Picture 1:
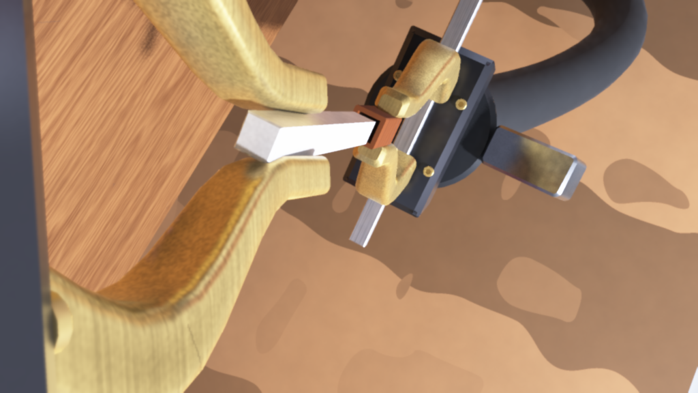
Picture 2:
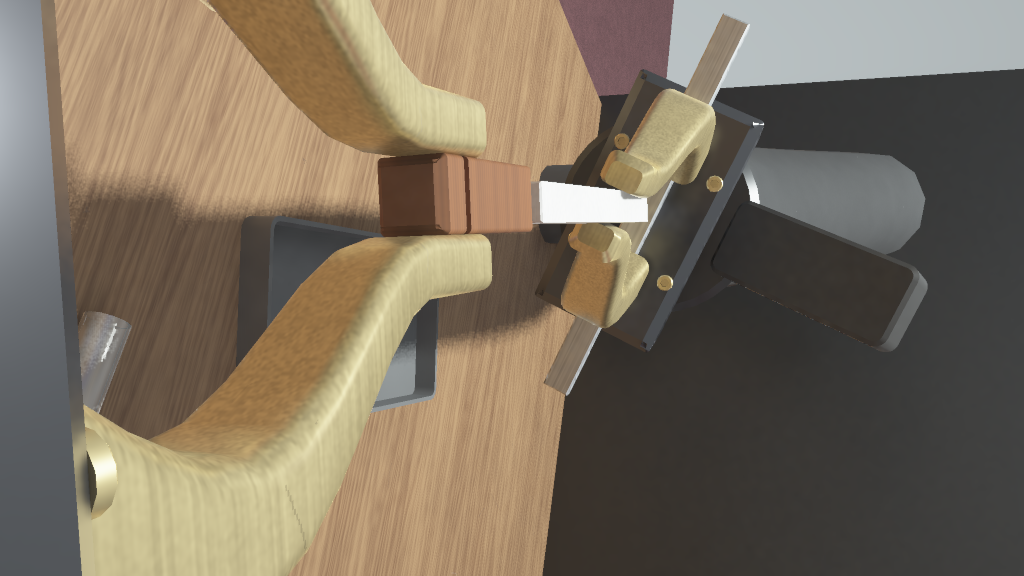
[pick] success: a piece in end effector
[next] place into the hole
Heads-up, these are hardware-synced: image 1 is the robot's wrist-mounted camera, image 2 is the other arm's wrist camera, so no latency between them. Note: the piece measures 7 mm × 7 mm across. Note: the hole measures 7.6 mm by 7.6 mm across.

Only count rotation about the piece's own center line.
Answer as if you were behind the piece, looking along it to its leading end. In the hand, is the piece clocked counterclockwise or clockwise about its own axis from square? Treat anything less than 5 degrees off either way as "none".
clockwise

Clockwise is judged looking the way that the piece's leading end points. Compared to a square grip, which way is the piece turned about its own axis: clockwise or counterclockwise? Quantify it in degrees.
clockwise, 28 degrees

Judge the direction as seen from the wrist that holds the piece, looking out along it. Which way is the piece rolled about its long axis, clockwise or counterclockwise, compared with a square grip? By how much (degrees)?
clockwise, 28 degrees

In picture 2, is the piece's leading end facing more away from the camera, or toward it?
toward

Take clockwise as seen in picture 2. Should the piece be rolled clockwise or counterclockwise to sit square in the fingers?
clockwise
